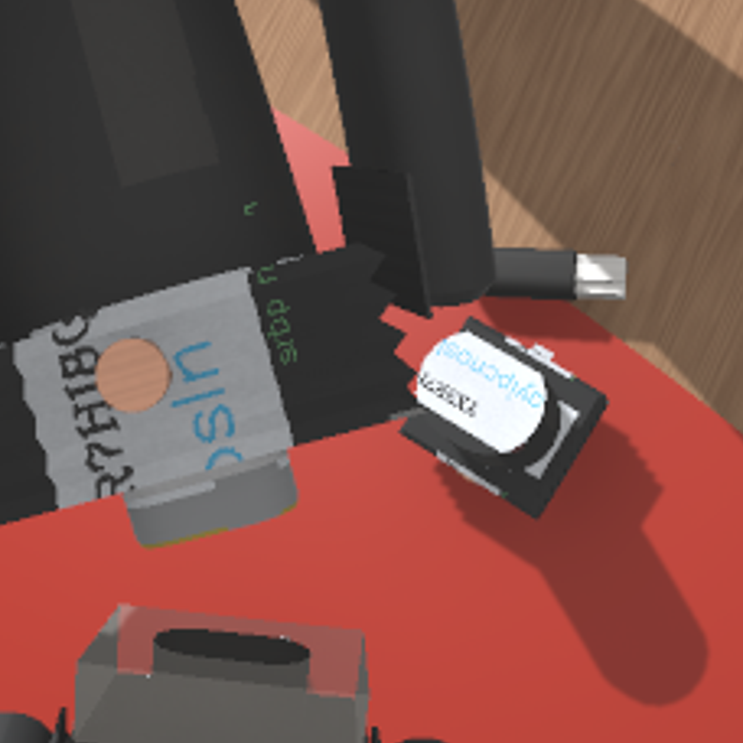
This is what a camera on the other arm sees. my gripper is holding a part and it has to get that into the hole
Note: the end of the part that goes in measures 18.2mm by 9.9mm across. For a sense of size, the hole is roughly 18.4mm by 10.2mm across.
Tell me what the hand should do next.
Tilt the part's rear end 21° right, pivoting on its tip. Move the part 2.6 mm right and 5.9 mm to the far side. Then push it straight in.
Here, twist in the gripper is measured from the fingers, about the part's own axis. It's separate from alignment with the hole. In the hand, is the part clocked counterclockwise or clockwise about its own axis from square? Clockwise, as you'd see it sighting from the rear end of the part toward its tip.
clockwise
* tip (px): (219, 524)
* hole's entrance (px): (232, 645)
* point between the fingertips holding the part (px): (165, 365)
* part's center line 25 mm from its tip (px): (154, 298)
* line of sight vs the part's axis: 80°
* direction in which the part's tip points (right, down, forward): [0.27, 0.95, 0.16]
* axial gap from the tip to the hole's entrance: 15.5 mm
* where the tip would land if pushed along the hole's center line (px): (208, 660)
